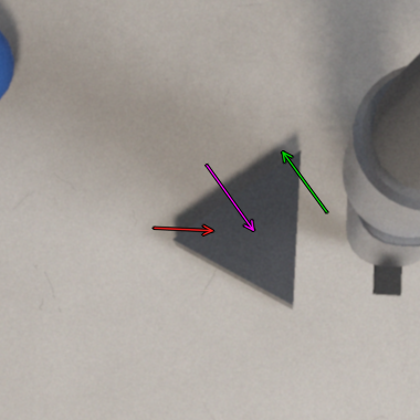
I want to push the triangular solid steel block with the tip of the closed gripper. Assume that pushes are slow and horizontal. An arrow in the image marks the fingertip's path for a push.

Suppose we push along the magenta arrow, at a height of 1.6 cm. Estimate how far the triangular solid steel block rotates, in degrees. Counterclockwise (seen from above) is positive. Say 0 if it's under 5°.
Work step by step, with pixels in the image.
The push goes from (206, 165) to (253, 230).
In the image, it goes mostly down.
The center of mass is at (256, 234).
The push's line passes through the center of mass.
Pushing down, through the center of mass, slides it with almost no turn.
Answer: 0
